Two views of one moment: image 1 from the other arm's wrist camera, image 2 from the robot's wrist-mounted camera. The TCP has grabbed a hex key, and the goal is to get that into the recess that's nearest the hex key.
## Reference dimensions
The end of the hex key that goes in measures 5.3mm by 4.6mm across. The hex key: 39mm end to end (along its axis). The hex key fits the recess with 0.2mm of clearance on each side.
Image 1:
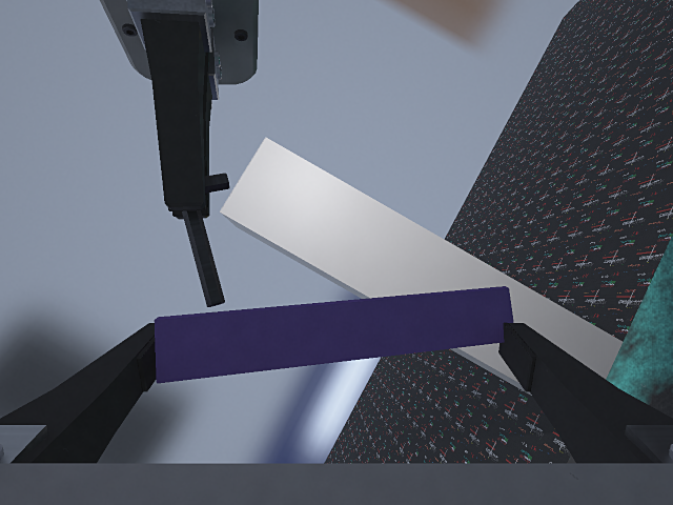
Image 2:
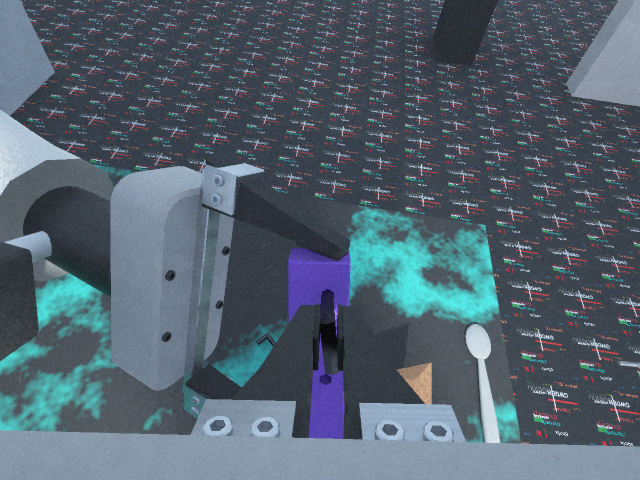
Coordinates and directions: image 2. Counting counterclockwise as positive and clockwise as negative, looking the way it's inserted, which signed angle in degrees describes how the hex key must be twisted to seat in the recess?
-8°
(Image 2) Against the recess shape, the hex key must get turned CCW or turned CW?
CW
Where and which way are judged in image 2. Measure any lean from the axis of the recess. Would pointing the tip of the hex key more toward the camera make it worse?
No
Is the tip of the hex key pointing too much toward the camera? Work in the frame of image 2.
No
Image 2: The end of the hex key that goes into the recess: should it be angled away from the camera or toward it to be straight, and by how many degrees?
Toward the camera, 11°
